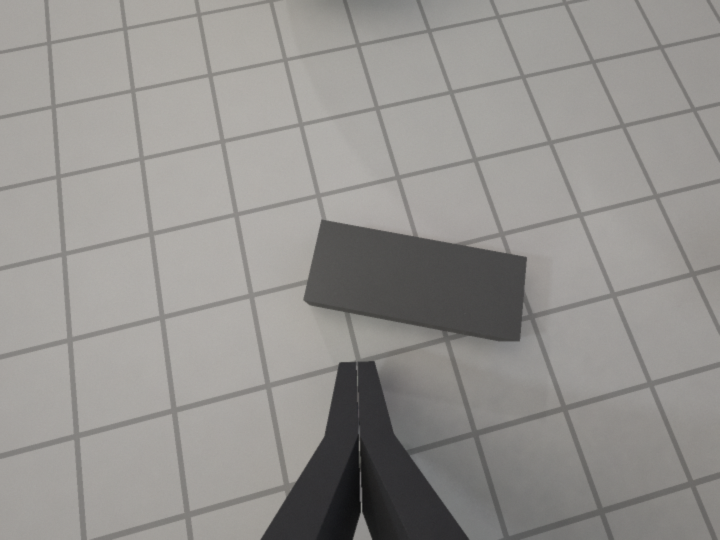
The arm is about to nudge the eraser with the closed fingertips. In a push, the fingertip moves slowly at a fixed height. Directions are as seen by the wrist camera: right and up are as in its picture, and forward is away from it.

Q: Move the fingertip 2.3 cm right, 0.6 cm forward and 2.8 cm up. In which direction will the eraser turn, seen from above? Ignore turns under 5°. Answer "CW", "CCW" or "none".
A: CCW

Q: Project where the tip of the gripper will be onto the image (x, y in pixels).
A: (443, 286)

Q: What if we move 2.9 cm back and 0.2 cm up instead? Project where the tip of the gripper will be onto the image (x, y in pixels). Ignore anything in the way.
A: (356, 448)

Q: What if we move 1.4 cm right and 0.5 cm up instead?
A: (412, 377)

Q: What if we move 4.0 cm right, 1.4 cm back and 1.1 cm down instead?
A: (547, 471)
